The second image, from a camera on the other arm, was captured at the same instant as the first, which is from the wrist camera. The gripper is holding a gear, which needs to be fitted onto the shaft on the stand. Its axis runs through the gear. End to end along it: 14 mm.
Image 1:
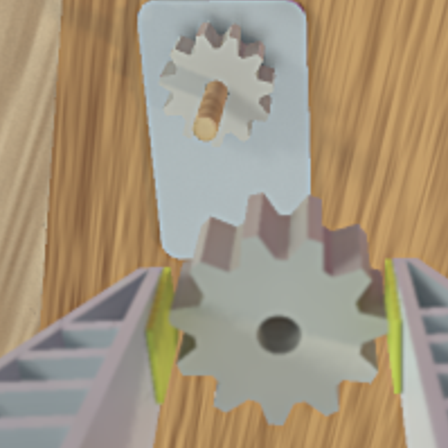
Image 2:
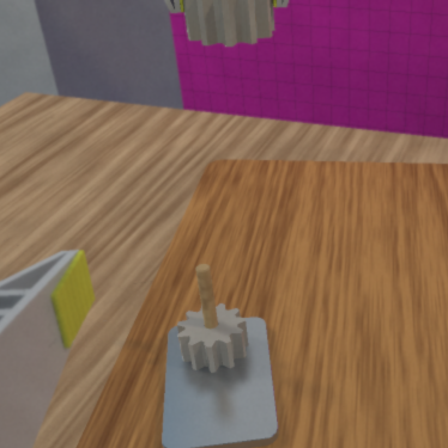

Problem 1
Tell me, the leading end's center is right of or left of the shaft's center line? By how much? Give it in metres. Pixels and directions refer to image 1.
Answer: 0.0178 m right

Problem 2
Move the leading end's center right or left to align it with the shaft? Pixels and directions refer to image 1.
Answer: Left

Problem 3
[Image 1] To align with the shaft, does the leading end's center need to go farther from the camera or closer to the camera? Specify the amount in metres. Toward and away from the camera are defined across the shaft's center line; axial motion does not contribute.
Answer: 0.0104 m farther

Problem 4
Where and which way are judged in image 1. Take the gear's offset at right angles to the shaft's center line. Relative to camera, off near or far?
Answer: Near
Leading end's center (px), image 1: (282, 285)
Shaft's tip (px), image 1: (204, 130)
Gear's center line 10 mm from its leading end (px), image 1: (280, 320)
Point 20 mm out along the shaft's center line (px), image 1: (195, 161)
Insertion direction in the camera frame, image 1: [-0.04, -0.49, 0.87]
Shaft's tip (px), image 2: (202, 267)
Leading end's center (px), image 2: (231, 32)
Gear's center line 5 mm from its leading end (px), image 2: (229, 16)
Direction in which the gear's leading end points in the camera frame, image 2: [0.01, 0.80, 0.59]
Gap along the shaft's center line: 0.0862 m
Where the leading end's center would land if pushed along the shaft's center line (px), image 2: (252, 253)
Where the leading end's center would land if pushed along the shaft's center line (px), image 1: (293, 102)

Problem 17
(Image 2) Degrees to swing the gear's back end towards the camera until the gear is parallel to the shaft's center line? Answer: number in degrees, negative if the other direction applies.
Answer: 0
